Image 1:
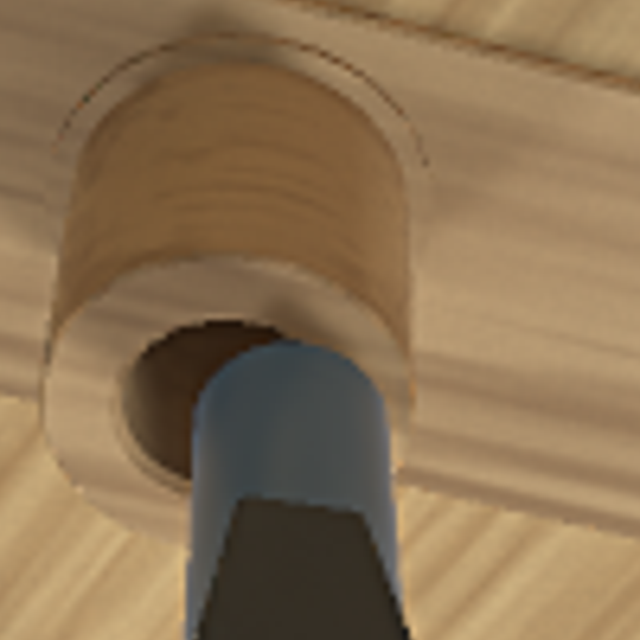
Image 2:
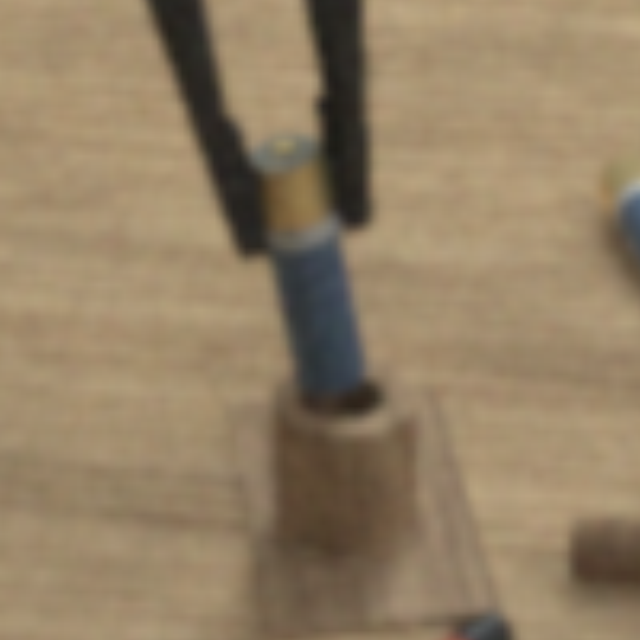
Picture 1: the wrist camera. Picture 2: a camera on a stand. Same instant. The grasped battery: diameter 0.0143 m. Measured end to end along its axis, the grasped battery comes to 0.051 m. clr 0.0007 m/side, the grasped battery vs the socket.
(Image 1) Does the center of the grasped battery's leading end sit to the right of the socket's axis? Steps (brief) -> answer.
Leading end at (291, 426), socket at (226, 412)
Gap along the axis ≈ 2.3 mm
Pushed straight in, it lands at (291, 407)
Its miss has a component of 65.3 px to the right
Scale that way ≈ 13.47 px/mm
Offset = 65.3 / 13.47 = 4.8 mm
=> Yes

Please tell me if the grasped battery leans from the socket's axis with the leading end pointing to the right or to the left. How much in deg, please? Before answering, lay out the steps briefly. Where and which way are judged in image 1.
Leading end at (291, 426)
10 mm back along its center line: (292, 494)
If it were straight, that would be at (288, 512)
The difference has a component of 2.7 px to the right
At about 14.21 px/mm, that's 2.7 / 14.21 = 0.2 mm
Its tail end leans asin(0.2 / 10) = 1° that way, so its leading end points to the left
=> Left, 1 deg

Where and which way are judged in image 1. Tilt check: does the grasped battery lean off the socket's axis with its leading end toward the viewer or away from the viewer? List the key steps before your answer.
If it were straight, the grasped battery would be seen about 37° from end-on
It's seen about 29° from end-on
Its tail end leans 37 - 29 = 8° toward the viewer, so its leading end points away from the viewer
=> Away

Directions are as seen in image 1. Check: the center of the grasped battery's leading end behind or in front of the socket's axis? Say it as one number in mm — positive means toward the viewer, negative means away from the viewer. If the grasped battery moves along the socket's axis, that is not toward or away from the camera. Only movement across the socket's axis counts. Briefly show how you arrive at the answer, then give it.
Image 1: leading end at (291, 426), socket at (226, 412)
Image 2: leading end at (331, 374), socket at (343, 396)
Let g be the gap along the axis, d the offset away from image 1's camera, and s the offset to the right in image 1
s ≈ 4.8 mm
In image 1 it looks 0.7 mm out along the axis: 0.6 g + 0.8 d - 0.02 s = 0.7
In image 2 it looks 4.3 mm out along the axis: 0.85 g + 0.18 d + 0.5 s = 4.3
Solving: g = 2.4 mm, d = -0.8 mm
=> +0.8
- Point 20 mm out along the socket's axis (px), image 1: (215, 588)
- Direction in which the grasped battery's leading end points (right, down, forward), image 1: [0.00, -0.48, 0.88]
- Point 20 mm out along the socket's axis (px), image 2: (341, 306)
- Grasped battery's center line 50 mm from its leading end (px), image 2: (284, 151)
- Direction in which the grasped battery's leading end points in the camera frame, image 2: [0.16, 0.82, 0.55]
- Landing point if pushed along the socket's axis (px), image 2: (331, 384)

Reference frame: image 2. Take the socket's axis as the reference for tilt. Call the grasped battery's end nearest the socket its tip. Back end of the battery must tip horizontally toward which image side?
Right

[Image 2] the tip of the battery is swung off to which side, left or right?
right

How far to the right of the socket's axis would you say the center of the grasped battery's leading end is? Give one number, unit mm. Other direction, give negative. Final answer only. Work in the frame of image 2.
-2.3

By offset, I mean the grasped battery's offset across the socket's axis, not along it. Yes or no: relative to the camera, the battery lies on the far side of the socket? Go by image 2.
Yes

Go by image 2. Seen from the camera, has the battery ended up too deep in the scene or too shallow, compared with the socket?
Too deep
